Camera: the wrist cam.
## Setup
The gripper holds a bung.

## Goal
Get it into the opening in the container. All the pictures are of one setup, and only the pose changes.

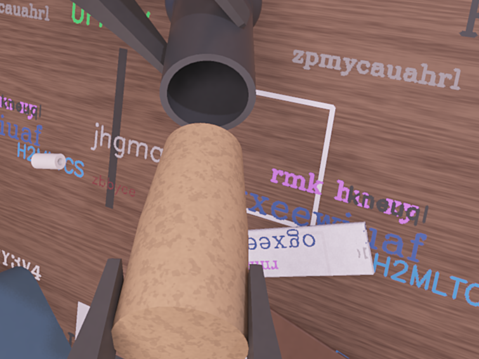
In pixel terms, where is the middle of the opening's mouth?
(207,95)
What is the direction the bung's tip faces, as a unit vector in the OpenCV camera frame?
[0.08, -0.67, 0.74]

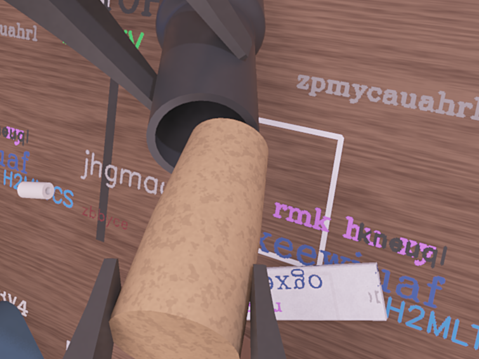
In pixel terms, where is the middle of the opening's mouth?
(202,140)
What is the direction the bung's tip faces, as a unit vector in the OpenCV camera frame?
[0.23, -0.71, 0.67]

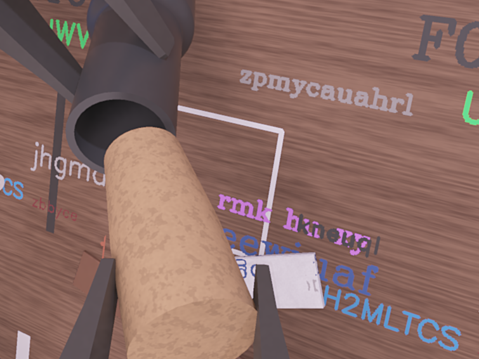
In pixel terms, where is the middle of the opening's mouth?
(121,137)
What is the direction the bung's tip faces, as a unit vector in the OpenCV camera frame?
[-0.26, -0.63, 0.73]

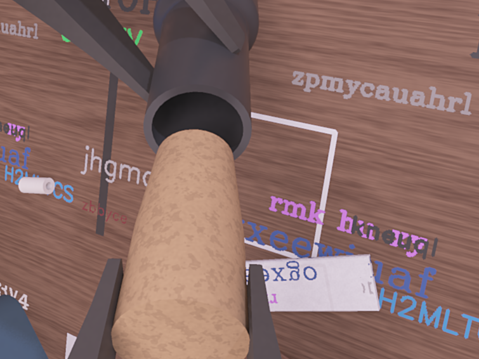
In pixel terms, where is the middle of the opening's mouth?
(197,130)
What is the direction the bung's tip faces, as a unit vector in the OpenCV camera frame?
[0.04, -0.62, 0.79]

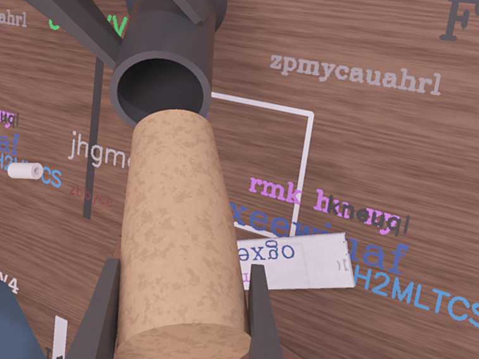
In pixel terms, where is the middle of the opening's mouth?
(160,95)
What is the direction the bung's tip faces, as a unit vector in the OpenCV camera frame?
[-0.08, -0.77, 0.63]

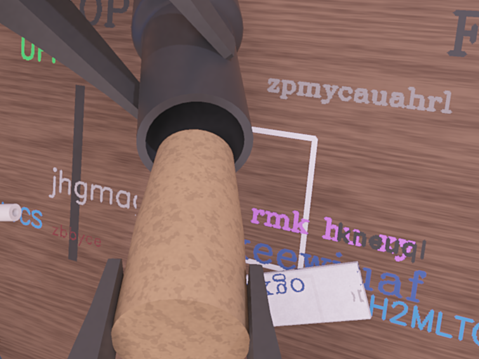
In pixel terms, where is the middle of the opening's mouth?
(195,142)
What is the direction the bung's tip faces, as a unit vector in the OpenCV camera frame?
[0.04, -0.62, 0.79]

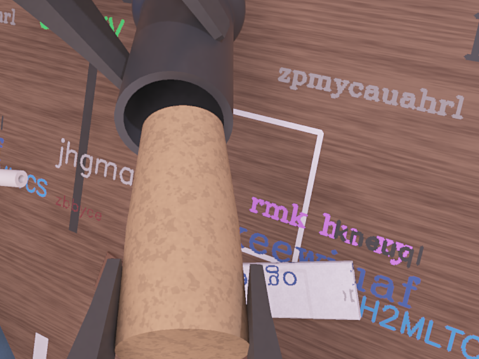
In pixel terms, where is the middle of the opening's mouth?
(173,121)
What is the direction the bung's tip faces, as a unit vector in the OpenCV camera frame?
[-0.02, -0.81, 0.59]

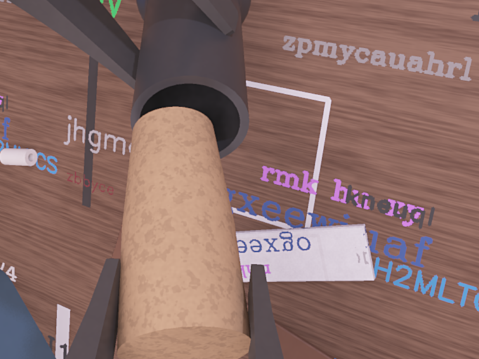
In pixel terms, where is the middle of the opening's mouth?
(189,123)
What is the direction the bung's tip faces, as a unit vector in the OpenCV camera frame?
[-0.08, -0.80, 0.60]
